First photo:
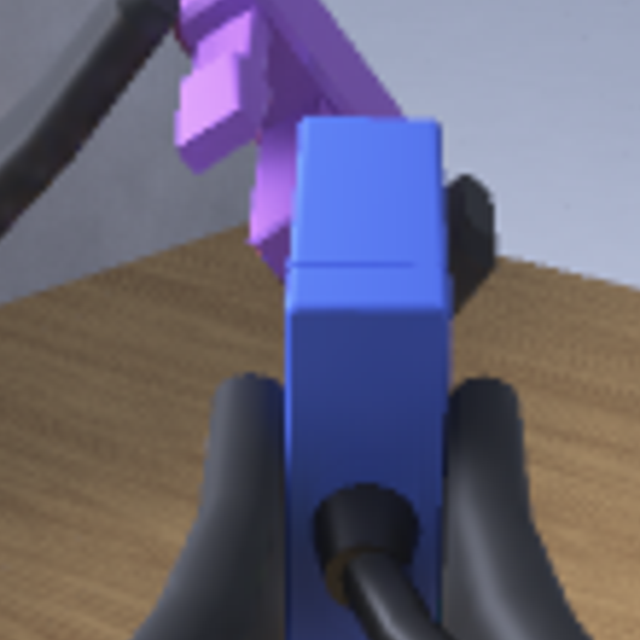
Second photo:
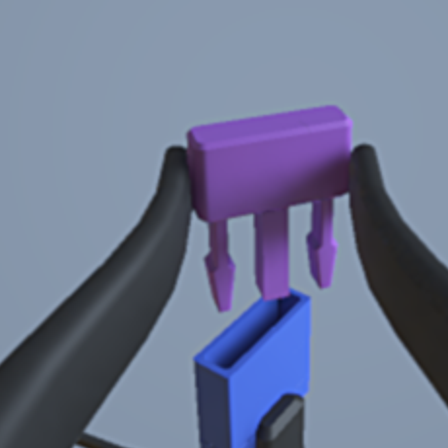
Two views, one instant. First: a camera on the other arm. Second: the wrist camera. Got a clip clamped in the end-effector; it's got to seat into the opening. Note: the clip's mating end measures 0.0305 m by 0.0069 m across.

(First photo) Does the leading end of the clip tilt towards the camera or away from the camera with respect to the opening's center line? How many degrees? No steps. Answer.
0°

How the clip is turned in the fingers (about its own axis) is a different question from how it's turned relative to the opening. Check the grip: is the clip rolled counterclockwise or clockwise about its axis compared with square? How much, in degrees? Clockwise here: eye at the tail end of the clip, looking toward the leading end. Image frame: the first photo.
19° counterclockwise

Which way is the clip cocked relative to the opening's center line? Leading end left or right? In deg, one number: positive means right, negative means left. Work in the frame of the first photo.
0

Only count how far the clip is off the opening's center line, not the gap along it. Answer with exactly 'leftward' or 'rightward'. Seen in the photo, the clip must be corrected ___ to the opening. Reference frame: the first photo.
rightward

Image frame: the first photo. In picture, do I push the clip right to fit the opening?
Yes

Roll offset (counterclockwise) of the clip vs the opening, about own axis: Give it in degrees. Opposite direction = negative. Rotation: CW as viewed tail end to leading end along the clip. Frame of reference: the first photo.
-35

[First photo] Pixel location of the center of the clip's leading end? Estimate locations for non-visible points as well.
(300, 248)

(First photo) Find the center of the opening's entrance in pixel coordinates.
(368, 314)

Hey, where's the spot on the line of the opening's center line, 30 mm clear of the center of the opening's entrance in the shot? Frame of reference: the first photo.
(370, 167)

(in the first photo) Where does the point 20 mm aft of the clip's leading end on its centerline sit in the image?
(307, 157)

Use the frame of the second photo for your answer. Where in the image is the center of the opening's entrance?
(255, 326)

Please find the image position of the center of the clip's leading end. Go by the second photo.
(271, 290)

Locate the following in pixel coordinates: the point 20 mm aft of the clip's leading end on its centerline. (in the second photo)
(271, 219)

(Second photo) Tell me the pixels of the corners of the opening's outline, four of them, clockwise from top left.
(201, 357), (278, 287), (303, 298), (227, 371)

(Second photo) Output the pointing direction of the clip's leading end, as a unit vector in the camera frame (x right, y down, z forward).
[-0.01, 0.88, 0.47]

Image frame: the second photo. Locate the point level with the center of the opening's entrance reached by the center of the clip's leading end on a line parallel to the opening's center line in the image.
(272, 338)

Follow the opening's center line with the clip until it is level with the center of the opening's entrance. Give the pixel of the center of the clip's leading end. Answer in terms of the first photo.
(294, 325)
